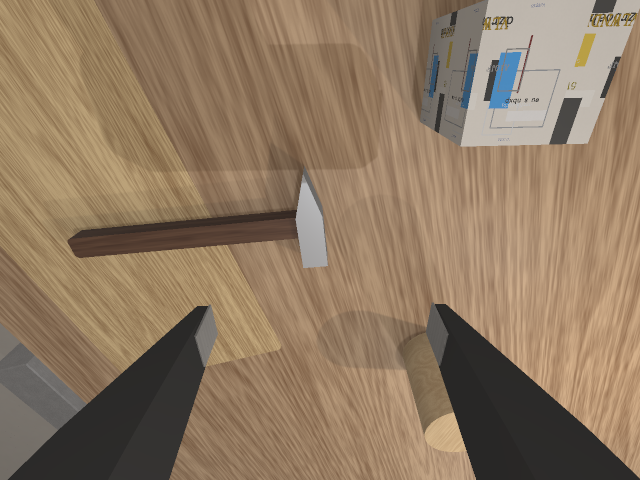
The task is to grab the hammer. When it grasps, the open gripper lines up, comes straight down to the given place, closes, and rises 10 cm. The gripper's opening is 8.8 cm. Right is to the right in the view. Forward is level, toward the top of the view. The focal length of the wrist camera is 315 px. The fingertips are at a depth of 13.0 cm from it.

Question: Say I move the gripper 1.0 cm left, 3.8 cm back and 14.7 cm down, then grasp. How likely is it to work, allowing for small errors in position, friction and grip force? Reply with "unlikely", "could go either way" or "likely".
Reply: unlikely

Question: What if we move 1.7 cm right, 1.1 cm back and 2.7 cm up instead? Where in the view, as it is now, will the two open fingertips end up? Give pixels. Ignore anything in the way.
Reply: (244, 397) and (494, 395)

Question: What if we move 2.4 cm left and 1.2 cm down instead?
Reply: (169, 300) and (366, 298)

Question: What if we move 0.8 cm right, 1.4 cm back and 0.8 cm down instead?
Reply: (242, 329) and (436, 328)

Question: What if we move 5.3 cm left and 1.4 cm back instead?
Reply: (98, 342) and (300, 341)

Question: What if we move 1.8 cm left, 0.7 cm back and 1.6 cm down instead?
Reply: (189, 306) and (377, 304)

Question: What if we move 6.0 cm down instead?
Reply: (245, 246) and (397, 244)

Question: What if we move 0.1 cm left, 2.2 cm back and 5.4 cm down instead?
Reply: (246, 282) and (393, 281)

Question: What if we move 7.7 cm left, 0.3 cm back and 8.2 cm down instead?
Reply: (134, 232) and (270, 231)
